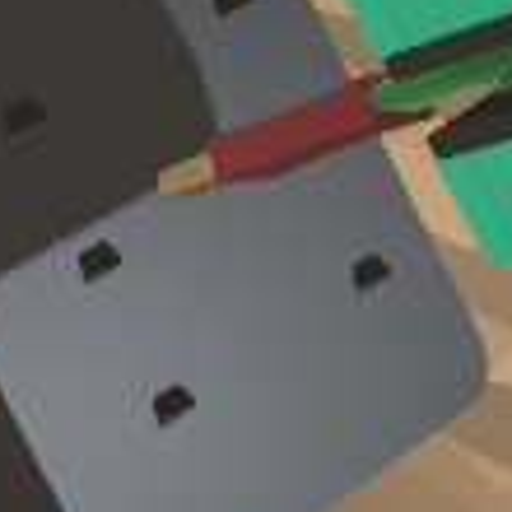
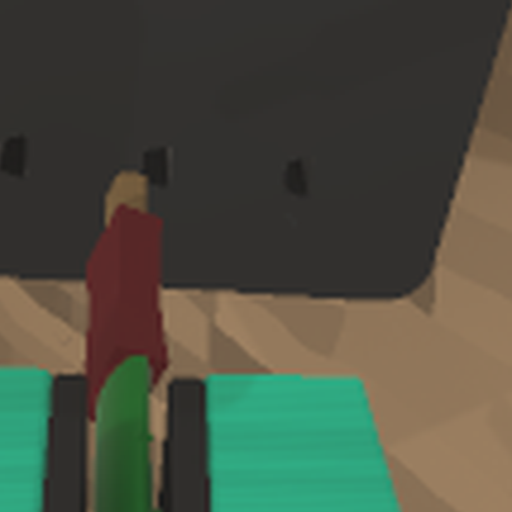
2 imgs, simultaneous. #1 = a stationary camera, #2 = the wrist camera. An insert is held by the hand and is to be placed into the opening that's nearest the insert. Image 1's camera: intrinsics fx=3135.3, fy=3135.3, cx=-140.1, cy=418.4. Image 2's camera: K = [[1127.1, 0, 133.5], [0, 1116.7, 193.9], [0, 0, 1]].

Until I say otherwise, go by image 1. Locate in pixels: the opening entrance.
(98, 260)
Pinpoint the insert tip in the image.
(175, 183)
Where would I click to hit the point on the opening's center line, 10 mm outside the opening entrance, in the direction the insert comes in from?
(171, 234)
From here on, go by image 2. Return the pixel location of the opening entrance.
(156, 166)
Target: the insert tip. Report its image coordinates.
(123, 190)
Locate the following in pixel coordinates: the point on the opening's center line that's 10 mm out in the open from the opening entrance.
(157, 231)
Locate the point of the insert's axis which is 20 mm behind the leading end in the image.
(122, 338)
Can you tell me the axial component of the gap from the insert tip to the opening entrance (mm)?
9.2
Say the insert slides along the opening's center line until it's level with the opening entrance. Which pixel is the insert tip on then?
(125, 133)
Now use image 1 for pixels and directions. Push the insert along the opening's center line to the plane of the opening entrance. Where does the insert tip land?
(108, 209)
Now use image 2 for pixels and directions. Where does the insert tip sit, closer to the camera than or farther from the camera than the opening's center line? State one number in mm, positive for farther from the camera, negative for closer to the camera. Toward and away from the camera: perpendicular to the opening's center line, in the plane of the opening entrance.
-3.7
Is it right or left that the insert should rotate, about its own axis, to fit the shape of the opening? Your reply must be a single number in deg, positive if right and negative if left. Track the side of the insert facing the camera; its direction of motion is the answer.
-19.4
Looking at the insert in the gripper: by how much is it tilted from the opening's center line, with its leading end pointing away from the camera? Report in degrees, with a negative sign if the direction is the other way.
3.9
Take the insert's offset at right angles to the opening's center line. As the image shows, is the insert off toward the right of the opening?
No
